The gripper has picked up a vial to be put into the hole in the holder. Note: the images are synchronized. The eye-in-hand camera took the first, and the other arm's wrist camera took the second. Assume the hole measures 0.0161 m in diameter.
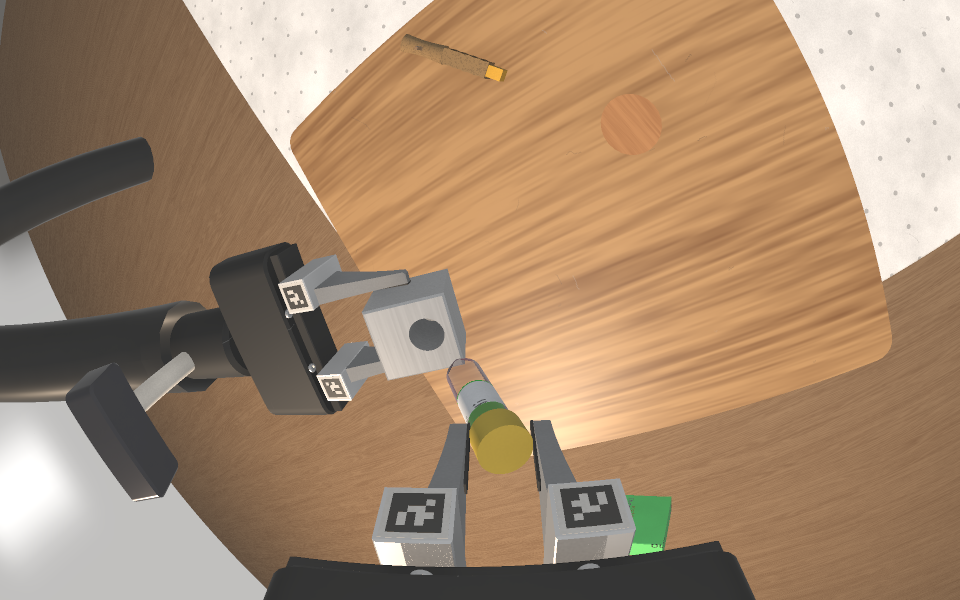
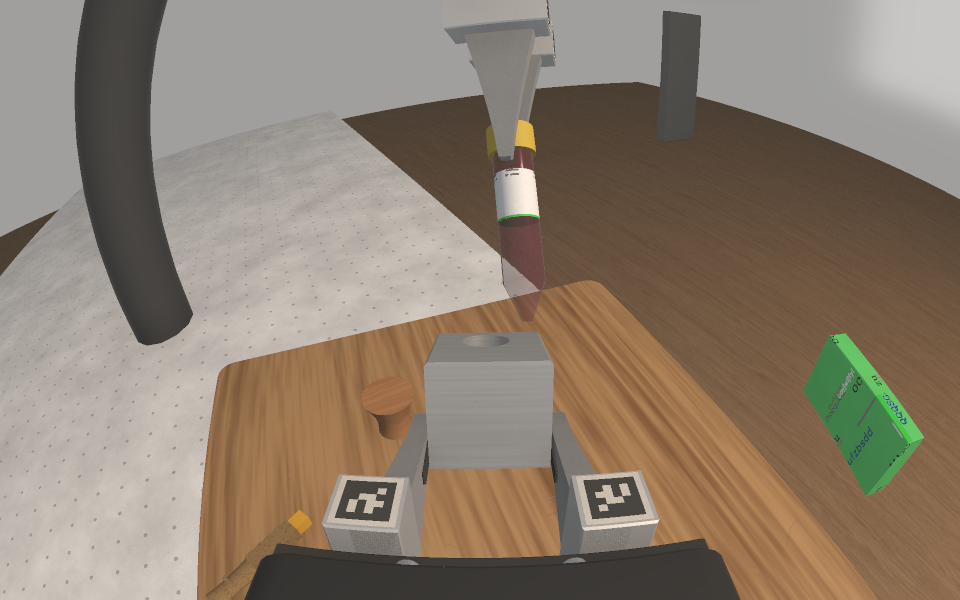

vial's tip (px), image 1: [457, 362]
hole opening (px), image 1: [426, 334]
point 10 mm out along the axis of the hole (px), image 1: [424, 345]
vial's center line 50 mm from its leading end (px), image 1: [486, 415]
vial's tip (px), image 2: [527, 321]
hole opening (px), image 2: [485, 340]
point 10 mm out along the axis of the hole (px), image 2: [485, 310]
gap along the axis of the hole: 4.2 mm
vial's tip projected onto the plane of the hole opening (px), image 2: [527, 332]
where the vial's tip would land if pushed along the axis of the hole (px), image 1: [458, 358]
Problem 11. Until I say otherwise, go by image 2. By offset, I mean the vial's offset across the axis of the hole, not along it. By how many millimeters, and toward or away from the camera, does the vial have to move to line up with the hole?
11.1 mm toward the camera.
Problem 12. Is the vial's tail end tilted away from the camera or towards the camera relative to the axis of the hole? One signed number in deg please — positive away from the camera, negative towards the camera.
15
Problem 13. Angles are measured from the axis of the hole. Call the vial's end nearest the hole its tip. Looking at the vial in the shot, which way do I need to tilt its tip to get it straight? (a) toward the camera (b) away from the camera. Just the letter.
b
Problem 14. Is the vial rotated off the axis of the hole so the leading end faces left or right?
right
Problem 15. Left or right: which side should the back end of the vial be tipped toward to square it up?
Right
